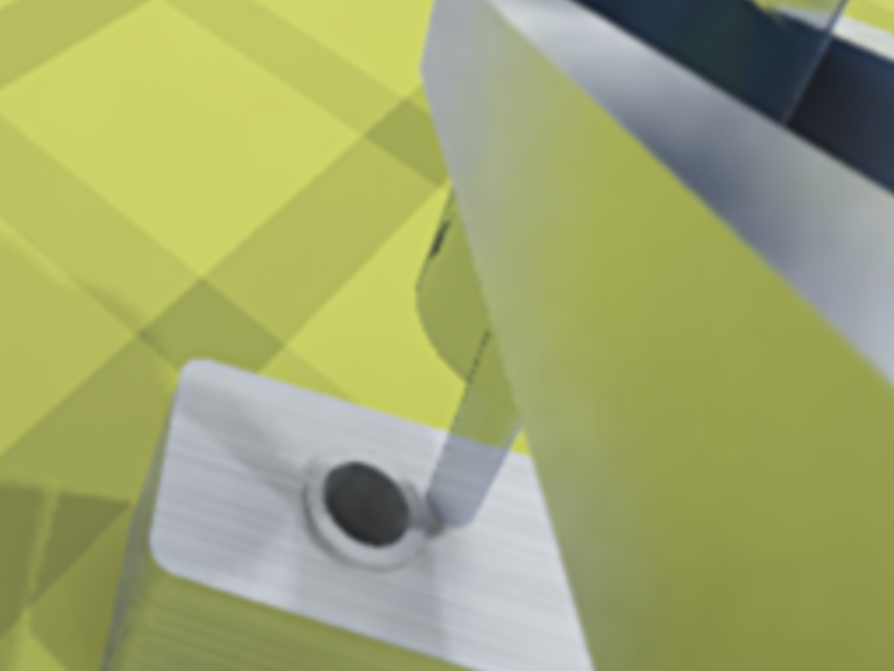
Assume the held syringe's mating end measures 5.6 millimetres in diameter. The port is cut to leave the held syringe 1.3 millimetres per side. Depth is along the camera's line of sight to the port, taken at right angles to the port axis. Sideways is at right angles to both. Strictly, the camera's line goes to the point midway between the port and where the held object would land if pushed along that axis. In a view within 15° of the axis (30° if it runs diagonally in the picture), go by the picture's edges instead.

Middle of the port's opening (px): [366, 503]
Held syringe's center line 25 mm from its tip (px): [533, 317]
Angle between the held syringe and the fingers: 72°
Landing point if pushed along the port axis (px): [446, 511]
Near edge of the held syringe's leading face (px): [441, 522]
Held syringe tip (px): [450, 504]
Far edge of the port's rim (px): [384, 472]
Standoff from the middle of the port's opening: 1.2 mm
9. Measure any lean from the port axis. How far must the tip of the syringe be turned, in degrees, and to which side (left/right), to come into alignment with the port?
3 degrees, left
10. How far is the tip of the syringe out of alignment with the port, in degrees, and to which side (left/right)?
3 degrees, right
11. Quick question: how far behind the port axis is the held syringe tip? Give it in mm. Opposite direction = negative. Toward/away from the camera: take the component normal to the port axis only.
4.4
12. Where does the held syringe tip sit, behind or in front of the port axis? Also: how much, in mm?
4.4 mm behind
